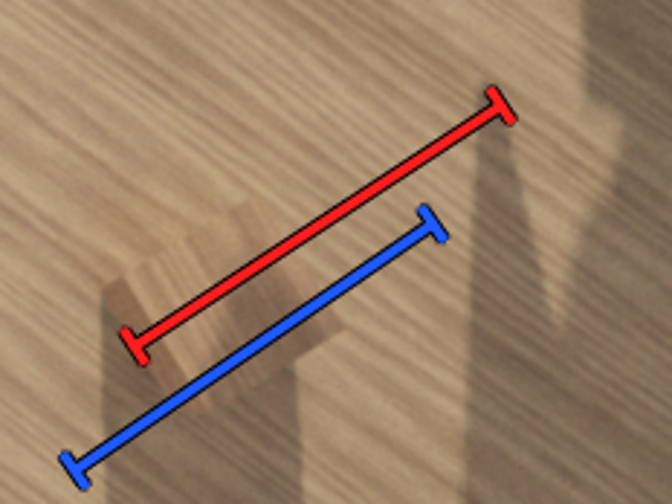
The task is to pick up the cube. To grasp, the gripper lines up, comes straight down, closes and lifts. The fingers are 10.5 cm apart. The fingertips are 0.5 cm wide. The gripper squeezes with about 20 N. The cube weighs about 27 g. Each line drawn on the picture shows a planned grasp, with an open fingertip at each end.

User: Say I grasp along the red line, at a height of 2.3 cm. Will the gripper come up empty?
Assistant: No
